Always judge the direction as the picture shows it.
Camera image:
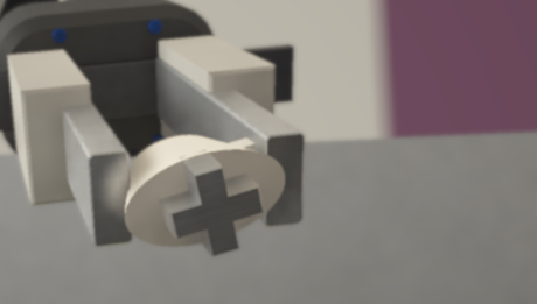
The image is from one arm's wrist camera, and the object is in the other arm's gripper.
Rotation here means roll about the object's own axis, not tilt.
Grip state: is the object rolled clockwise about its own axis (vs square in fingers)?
no
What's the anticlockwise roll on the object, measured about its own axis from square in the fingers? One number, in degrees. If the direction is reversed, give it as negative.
11
